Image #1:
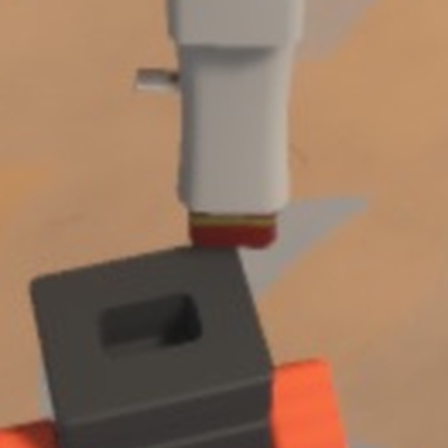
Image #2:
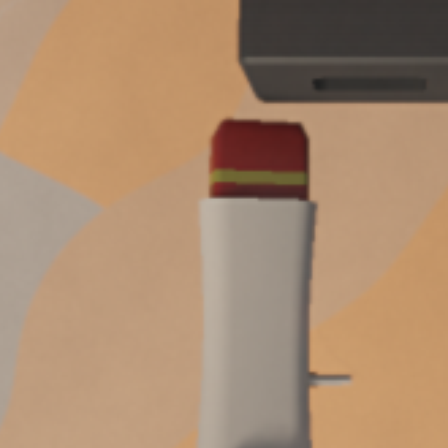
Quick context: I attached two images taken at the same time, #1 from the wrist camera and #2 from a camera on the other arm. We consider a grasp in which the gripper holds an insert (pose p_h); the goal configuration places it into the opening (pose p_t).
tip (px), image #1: (232, 232)
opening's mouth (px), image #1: (149, 325)
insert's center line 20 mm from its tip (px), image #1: (234, 103)
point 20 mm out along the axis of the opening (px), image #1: (140, 203)
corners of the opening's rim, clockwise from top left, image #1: (93, 311), (192, 290), (205, 338), (105, 361)
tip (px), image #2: (259, 123)
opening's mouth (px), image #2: (370, 84)
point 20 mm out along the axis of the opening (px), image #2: (370, 322)
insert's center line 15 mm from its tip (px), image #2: (257, 290)
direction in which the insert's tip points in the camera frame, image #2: [0.00, -0.99, 0.15]
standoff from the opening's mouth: 2 mm
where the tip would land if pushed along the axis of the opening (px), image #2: (260, 100)
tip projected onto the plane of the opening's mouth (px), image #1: (232, 244)
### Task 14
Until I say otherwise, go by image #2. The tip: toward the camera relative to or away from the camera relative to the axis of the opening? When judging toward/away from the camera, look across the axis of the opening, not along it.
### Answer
away
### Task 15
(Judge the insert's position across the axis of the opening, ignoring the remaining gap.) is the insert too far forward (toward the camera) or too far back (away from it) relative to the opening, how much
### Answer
too far back, 7 mm
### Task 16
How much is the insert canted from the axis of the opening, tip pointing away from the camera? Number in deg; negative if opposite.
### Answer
0
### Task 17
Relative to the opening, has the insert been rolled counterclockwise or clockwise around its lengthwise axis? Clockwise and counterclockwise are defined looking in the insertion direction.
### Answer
clockwise
